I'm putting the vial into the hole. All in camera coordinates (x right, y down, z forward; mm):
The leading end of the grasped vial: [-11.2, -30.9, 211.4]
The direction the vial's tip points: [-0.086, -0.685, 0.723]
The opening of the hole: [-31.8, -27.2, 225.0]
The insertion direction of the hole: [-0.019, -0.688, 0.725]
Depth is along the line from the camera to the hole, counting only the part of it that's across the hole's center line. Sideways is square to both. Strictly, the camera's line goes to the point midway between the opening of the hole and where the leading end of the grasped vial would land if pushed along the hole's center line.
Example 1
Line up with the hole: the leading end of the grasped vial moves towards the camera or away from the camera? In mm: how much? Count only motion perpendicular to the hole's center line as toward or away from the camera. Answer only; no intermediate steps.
14.7 mm away

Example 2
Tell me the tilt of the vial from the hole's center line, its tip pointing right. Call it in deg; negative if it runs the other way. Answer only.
-4

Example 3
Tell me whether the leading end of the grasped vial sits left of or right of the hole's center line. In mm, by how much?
18.7 mm right

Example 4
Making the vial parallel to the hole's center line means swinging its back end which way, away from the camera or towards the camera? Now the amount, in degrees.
1° away
